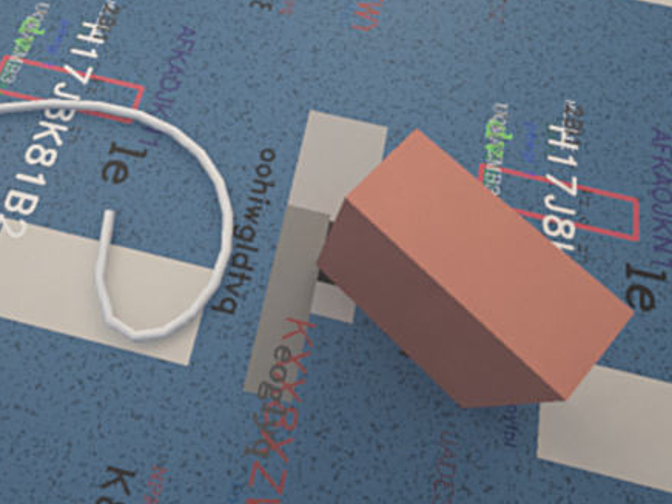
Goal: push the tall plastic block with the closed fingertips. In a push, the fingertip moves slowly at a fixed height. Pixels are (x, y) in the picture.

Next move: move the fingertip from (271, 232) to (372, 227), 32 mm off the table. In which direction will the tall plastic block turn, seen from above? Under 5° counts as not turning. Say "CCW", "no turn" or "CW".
CW

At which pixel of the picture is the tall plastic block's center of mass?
(441, 283)
